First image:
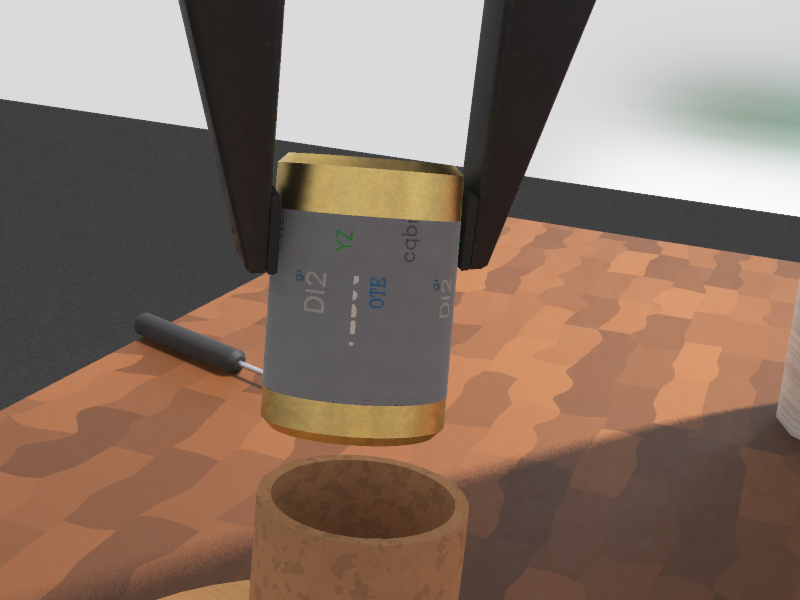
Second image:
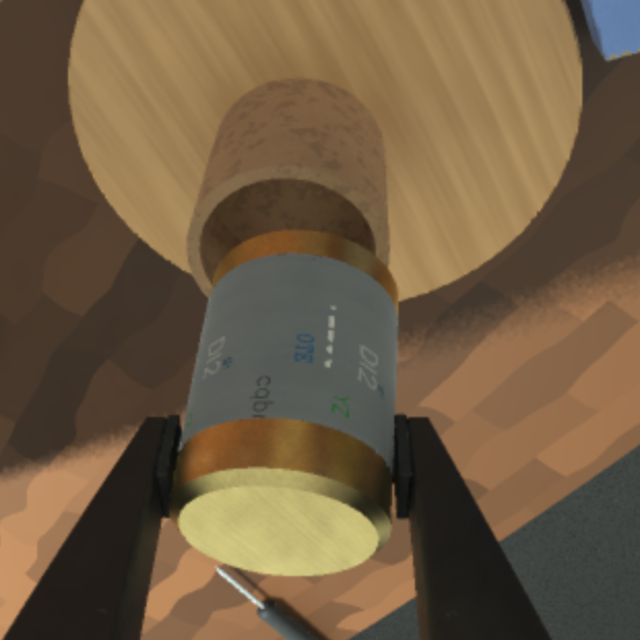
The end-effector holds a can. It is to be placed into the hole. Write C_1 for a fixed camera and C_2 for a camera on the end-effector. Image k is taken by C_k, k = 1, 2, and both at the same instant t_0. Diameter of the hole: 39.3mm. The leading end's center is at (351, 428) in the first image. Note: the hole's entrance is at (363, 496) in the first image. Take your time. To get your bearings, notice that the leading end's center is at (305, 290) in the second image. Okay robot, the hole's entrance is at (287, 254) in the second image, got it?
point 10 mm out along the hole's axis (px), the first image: (367, 452)
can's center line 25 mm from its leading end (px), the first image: (360, 307)
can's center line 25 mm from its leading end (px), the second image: (294, 389)
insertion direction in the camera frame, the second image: [0.03, -0.73, 0.68]
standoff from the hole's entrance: 17 mm
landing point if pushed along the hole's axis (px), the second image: (309, 243)
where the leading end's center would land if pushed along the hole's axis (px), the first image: (344, 503)
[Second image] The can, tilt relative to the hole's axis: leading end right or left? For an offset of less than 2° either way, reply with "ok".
ok
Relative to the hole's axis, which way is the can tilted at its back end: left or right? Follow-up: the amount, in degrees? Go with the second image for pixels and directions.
1° left
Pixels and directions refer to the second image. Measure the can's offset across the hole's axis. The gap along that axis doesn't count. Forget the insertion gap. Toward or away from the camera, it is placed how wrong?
Too much toward the camera
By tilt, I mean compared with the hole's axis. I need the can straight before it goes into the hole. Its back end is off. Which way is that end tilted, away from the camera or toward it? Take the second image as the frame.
Away from the camera.
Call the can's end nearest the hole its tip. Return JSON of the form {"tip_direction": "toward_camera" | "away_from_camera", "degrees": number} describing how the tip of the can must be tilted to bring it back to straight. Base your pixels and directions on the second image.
{"tip_direction": "away_from_camera", "degrees": 10}
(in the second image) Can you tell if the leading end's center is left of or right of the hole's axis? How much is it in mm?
5 mm right
